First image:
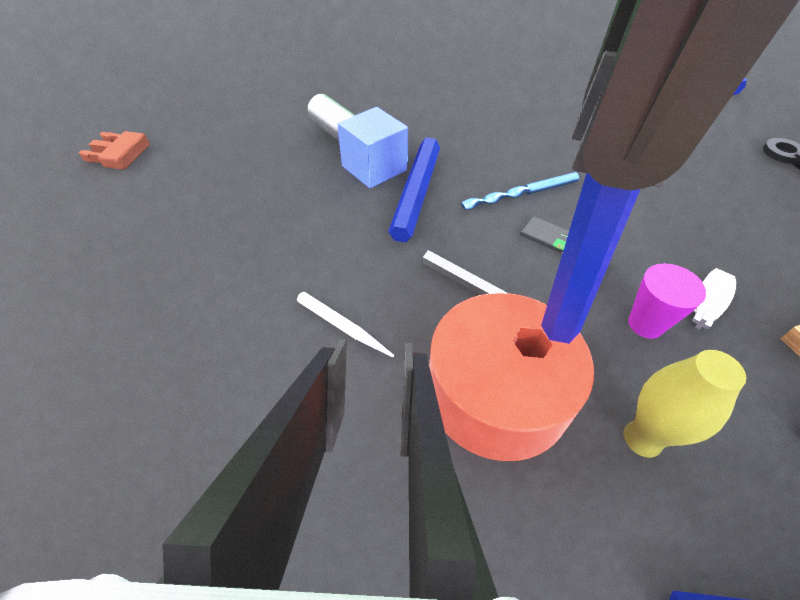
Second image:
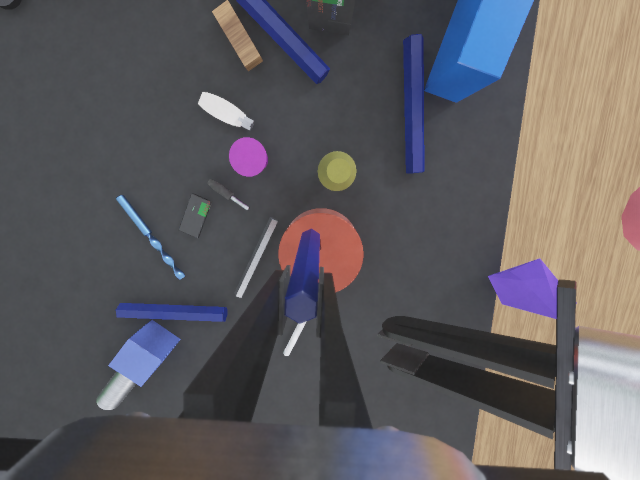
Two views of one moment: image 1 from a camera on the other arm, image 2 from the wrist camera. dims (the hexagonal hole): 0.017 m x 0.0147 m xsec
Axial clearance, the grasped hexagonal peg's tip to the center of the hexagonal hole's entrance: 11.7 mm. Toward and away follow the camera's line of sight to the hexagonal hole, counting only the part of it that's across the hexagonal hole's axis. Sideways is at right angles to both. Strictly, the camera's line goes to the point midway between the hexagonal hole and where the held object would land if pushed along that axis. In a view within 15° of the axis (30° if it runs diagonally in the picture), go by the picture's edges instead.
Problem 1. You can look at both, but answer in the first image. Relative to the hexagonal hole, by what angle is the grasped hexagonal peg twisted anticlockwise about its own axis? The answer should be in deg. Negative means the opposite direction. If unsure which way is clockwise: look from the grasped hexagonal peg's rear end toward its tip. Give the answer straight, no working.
-9
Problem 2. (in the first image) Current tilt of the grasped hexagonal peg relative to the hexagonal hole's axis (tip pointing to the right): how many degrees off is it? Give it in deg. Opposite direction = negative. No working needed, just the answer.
4
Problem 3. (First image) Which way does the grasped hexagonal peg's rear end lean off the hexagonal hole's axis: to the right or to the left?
Left
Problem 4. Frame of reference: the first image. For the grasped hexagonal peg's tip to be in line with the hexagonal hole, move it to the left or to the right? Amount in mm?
Left, 7.8 mm
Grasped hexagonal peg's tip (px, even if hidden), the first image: (559, 329)
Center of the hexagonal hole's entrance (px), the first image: (532, 342)
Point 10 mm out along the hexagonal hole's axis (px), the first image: (538, 328)
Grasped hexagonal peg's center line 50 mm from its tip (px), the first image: (592, 238)
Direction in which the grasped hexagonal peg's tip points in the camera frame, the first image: [0.07, 0.63, 0.77]
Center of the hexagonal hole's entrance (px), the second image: (311, 245)
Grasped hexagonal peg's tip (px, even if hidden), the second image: (310, 238)
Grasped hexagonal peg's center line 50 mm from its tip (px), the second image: (307, 263)
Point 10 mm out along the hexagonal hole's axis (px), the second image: (310, 248)
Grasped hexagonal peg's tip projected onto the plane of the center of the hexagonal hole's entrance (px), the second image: (311, 234)
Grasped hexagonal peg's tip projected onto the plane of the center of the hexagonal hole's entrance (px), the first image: (552, 345)
